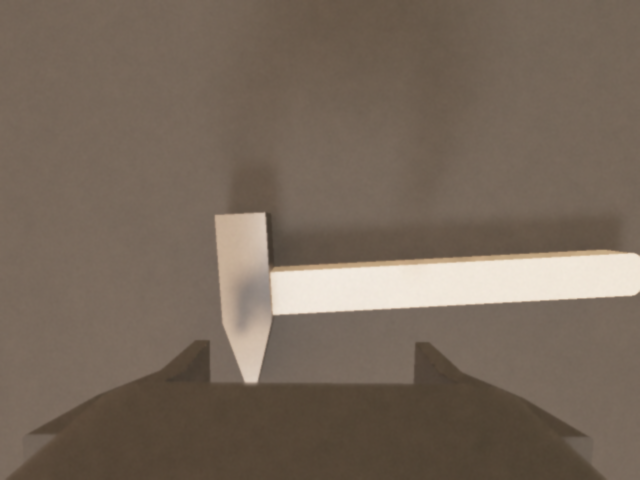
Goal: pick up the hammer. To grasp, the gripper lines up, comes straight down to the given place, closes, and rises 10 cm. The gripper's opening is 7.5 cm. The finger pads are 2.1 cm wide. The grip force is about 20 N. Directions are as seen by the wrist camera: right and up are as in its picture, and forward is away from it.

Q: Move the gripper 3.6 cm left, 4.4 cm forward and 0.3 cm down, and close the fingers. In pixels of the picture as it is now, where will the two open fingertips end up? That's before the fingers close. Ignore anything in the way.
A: (164, 341) and (317, 342)

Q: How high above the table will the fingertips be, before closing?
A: 1.1 cm

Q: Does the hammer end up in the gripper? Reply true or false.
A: true

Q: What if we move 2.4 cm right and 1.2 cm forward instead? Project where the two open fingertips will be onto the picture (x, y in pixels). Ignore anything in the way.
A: (280, 356) and (465, 358)

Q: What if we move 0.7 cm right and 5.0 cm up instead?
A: (230, 231) and (434, 234)
